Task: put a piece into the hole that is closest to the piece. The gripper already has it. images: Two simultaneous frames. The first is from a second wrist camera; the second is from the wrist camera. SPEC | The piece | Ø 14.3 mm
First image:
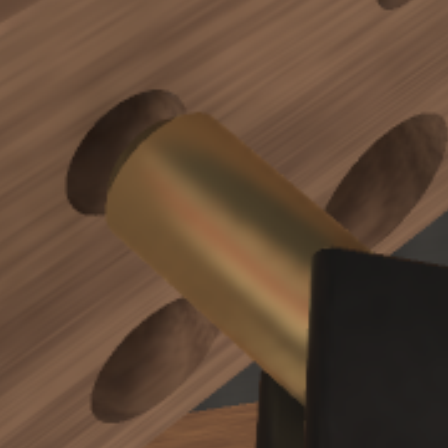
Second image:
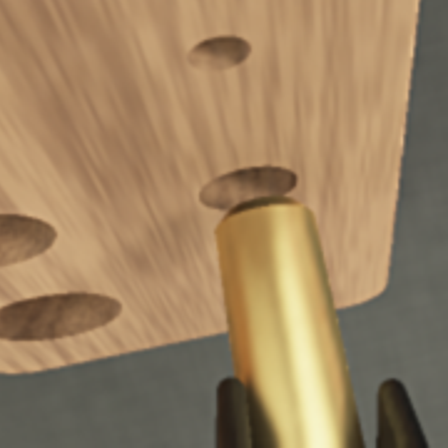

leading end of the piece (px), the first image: (150, 163)
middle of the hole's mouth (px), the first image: (127, 154)
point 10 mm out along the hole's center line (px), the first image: (197, 217)
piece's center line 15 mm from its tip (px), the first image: (262, 261)
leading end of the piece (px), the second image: (262, 210)
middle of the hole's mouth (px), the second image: (248, 189)
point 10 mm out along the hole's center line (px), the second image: (262, 261)
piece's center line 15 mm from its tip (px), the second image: (283, 327)
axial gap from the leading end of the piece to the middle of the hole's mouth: 3 mm
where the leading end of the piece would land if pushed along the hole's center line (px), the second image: (257, 187)
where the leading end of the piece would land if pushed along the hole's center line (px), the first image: (128, 143)
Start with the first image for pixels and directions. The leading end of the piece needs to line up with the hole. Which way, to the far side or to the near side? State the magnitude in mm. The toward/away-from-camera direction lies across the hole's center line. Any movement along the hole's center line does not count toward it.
1 mm to the far side
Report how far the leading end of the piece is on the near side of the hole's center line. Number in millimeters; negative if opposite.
1
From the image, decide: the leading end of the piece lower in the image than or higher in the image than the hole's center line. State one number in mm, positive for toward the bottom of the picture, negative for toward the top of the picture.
-1
